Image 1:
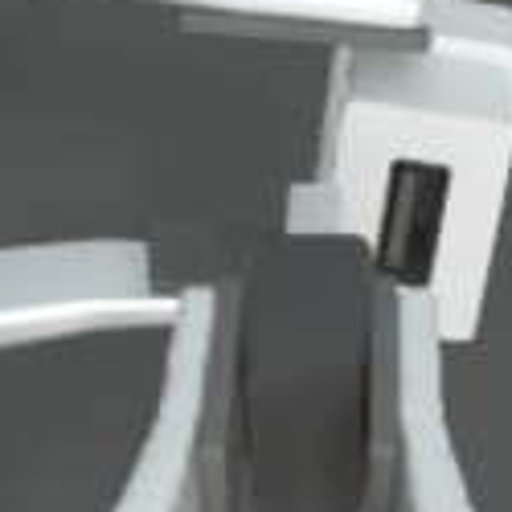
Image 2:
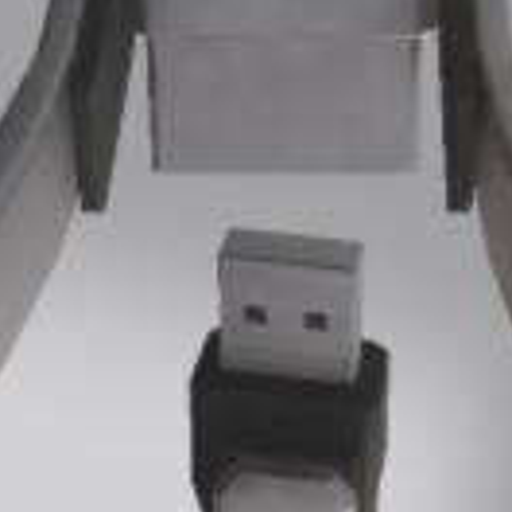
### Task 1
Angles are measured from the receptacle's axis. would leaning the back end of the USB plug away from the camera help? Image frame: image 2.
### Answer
no
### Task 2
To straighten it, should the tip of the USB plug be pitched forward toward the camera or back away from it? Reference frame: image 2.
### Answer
The tip should be pitched back away from the camera.
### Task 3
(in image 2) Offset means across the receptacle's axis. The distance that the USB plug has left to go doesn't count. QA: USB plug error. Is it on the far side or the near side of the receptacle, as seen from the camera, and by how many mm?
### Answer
Near side, 8 mm
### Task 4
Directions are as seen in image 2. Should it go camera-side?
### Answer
No.
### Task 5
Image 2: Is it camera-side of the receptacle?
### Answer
Yes.
